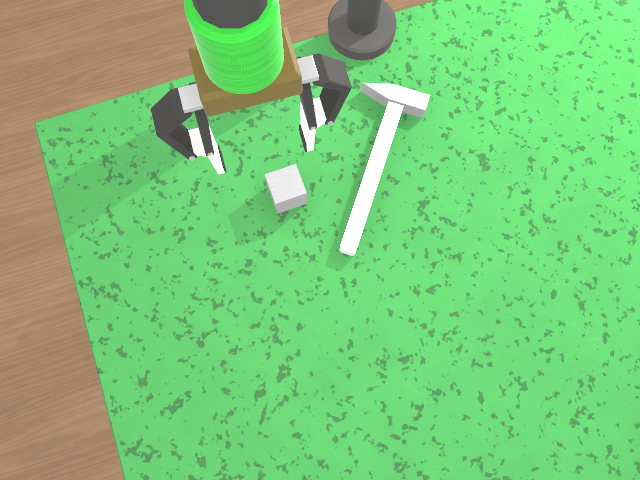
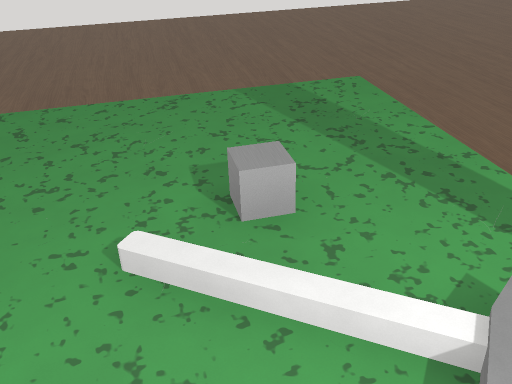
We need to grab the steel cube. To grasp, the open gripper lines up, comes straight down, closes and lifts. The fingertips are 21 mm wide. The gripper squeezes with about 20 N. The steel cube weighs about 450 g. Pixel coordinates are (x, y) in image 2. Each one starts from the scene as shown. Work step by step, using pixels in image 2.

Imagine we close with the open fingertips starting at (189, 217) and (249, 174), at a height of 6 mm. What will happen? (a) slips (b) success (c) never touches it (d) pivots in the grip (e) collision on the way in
Way in: clear.
The fingers overlap it by 32 mm from their tips.
They meet a corner or a slope.
That's too steep for friction to hold.
Answer: a

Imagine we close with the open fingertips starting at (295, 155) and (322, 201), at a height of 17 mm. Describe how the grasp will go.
Way in: clear.
Between the pads: nothing. They close 3 mm to the side of it.
Answer: The fingers miss it, and close on air.

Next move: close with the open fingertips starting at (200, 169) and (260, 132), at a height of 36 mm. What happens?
Way in: clear.
The fingers overlap it by 3 mm from their tips.
They meet a corner or a slope.
That's too steep for friction to hold.
Answer: It slips out as the fingers close.
